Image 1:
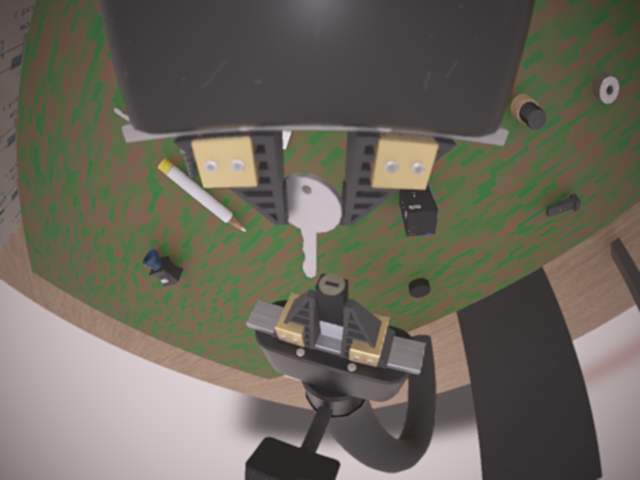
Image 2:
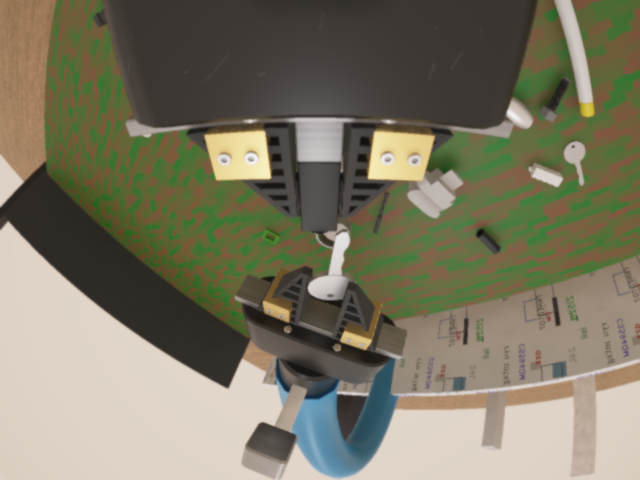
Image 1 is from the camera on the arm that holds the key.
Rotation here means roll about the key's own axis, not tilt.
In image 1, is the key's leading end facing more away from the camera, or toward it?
Away
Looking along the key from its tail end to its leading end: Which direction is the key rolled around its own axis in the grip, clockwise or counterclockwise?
Clockwise
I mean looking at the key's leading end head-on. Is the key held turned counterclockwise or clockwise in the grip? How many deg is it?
Counterclockwise, 20 deg
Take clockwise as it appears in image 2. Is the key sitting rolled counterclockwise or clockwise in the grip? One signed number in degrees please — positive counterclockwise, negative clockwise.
20
